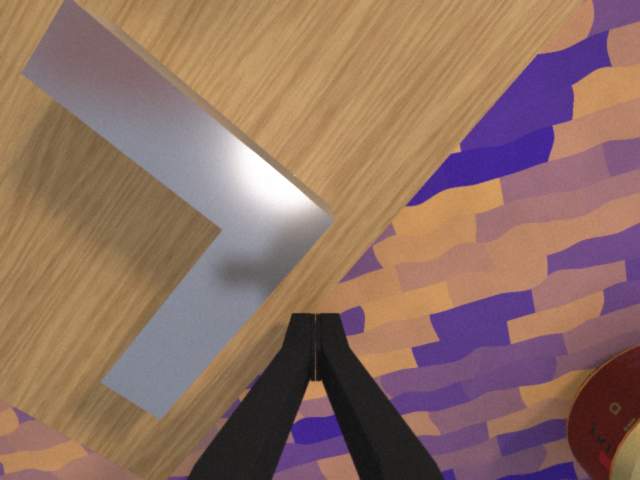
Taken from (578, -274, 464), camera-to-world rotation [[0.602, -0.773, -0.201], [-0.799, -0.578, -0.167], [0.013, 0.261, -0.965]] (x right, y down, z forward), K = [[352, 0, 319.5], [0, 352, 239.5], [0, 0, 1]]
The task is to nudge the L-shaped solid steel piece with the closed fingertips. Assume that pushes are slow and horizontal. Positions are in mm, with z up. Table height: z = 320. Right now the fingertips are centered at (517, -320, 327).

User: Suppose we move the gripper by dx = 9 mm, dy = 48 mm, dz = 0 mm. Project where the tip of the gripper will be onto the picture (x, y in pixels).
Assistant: (234, 248)

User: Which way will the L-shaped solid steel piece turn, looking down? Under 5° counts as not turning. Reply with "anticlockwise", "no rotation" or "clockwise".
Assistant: no rotation
